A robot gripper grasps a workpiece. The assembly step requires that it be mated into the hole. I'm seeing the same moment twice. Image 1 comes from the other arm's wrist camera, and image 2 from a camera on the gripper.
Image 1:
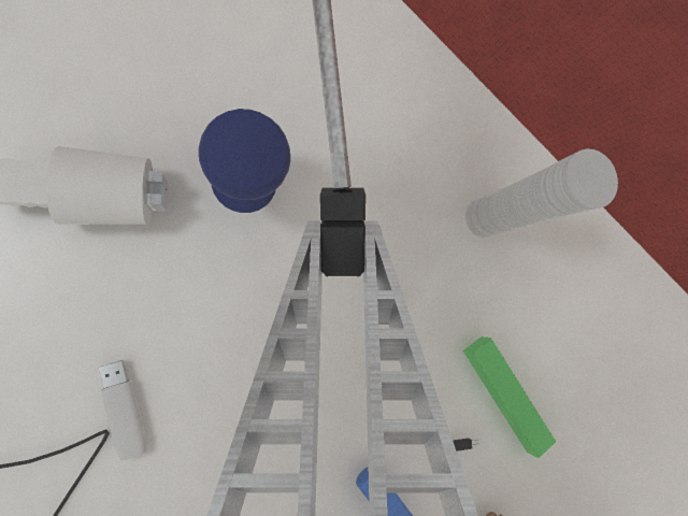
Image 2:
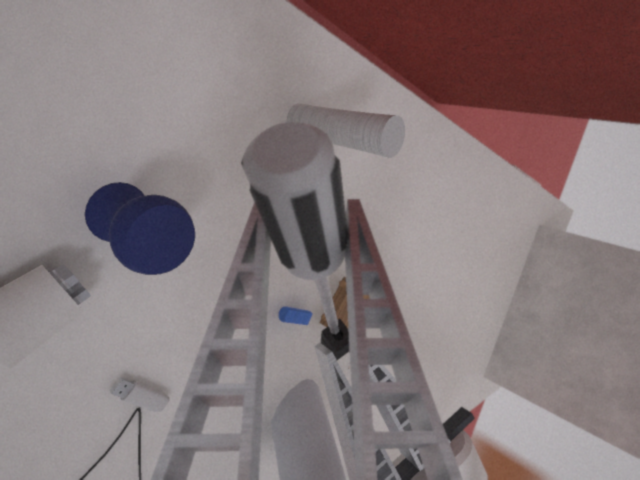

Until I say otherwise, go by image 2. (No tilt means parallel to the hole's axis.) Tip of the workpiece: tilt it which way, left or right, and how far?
8° to the left
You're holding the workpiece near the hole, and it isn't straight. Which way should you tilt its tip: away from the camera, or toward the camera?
toward
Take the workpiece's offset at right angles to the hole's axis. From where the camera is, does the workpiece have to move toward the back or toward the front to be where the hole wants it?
front
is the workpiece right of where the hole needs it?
no
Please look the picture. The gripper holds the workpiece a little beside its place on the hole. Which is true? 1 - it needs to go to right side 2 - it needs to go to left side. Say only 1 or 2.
1
